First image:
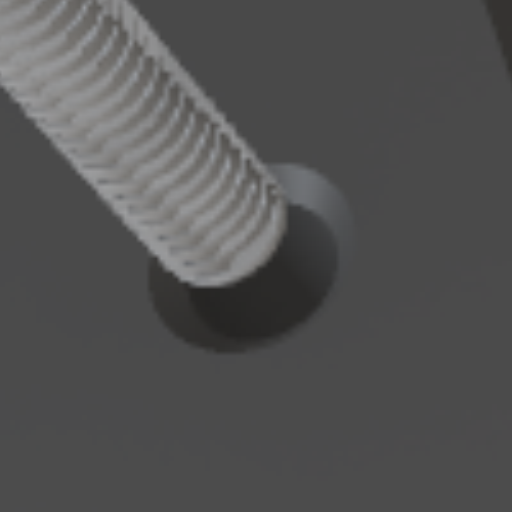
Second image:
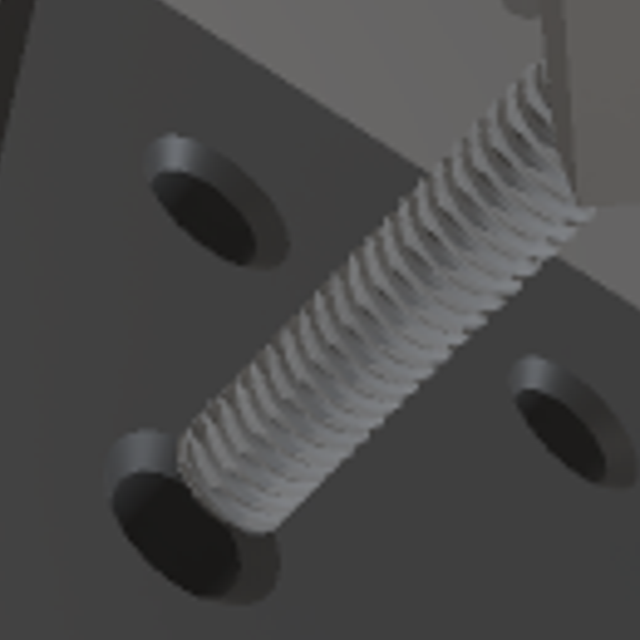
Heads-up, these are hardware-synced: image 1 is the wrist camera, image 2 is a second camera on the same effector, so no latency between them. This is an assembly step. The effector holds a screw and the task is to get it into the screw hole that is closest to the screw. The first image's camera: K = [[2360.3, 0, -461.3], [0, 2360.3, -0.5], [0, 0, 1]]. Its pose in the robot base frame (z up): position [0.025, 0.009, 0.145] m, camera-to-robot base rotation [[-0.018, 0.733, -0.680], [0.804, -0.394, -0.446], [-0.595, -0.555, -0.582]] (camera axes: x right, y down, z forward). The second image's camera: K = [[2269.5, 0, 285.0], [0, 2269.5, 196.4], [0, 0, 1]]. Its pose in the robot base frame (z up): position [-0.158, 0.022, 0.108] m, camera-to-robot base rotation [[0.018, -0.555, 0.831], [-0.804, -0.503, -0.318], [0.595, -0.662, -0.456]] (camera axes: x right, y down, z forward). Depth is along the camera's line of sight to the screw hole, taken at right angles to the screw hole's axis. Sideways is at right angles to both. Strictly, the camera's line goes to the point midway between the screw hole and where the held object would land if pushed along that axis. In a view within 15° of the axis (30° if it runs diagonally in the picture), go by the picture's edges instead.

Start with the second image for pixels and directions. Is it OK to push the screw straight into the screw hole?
Yes. It's lined up and straight, so slide it straight in.
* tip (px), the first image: [224, 229]
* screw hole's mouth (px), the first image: [249, 256]
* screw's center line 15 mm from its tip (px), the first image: [104, 89]
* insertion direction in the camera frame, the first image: [0.59, 0.56, 0.58]
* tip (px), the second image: [227, 482]
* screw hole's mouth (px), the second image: [193, 516]
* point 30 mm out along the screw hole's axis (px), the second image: [523, 174]
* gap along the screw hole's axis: 3 mm
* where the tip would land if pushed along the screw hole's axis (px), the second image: [194, 516]
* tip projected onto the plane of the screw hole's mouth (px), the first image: [248, 257]
